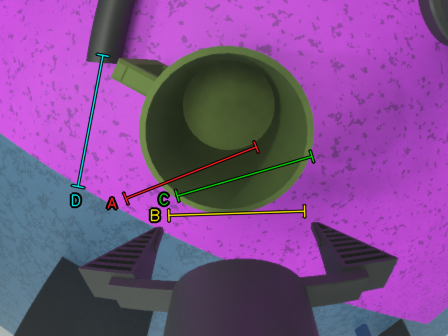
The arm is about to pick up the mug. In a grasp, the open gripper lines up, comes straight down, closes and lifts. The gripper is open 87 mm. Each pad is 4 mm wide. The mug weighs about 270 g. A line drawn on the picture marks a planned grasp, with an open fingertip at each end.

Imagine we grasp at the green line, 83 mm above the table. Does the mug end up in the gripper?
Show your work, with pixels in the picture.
Open fingertips: [177, 195] and [311, 156]
Way in: clear.
The fingers overlap it by 20 mm from their tips.
They meet a corner or a slope.
That's too steep for friction to hold.
Answer: No
